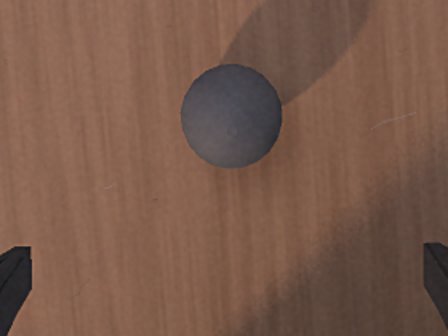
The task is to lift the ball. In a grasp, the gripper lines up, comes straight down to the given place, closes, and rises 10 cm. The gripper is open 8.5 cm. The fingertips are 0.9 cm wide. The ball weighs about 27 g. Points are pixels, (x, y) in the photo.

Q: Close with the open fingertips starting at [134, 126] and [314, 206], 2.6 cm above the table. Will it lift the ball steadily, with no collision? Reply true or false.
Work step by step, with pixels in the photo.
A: Way in: clear.
The fingers overlap it by 1.1 cm from their tips.
They only catch its edge, so the first finger pushes it aside.
Answer: false
